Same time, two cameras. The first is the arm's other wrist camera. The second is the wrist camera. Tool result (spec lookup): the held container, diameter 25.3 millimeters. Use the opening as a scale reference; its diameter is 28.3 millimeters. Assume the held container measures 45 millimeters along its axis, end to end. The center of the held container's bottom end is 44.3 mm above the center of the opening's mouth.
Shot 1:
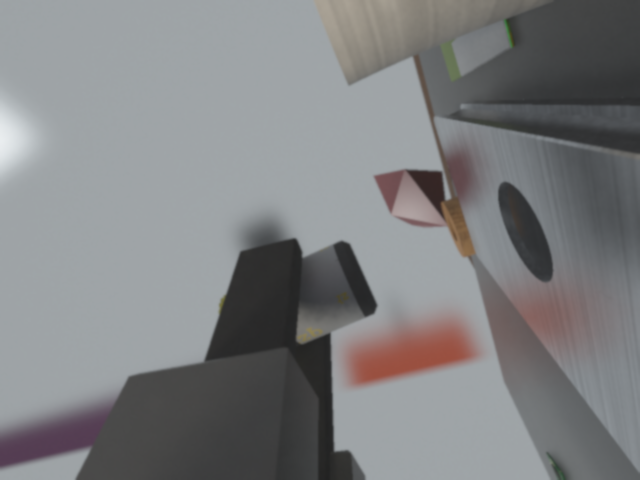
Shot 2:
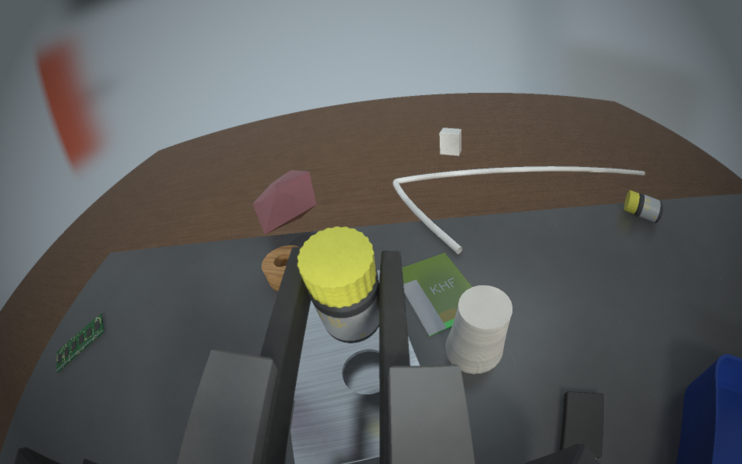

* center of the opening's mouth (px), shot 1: [522, 231]
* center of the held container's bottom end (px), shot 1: [363, 273]
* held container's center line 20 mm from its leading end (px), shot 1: [306, 298]
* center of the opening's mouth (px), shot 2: [367, 371]
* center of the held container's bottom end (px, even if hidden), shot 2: [352, 317]
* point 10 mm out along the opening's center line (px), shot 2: [364, 362]
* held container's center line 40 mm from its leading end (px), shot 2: [337, 264]
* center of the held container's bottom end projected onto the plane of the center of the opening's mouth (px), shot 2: [367, 363]
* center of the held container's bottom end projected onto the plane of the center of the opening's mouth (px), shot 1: [513, 222]

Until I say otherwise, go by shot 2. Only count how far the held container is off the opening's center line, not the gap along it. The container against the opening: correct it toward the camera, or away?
toward the camera

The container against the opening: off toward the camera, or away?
away

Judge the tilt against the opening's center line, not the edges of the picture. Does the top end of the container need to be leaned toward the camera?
No

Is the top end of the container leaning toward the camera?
Yes

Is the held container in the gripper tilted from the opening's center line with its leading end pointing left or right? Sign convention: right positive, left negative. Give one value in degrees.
0
